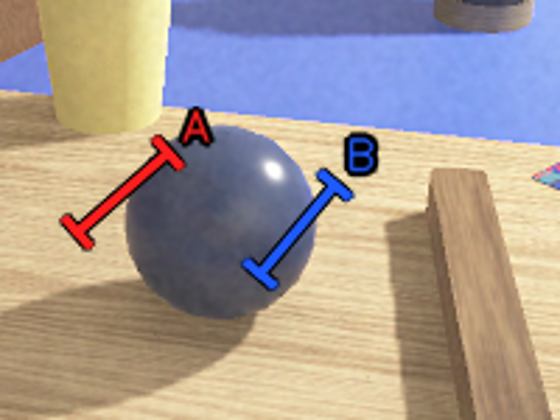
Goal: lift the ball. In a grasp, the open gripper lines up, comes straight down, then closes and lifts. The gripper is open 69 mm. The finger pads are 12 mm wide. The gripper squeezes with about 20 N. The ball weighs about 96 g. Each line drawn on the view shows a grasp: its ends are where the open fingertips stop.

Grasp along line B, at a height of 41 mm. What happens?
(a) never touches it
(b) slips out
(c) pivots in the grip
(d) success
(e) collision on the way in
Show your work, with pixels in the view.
Open fingertips: (260, 274) and (334, 185)
Way in: clear.
The fingers overlap it by 16 mm from their tips.
They meet a corner or a slope.
That's too steep for friction to hold.
Answer: b
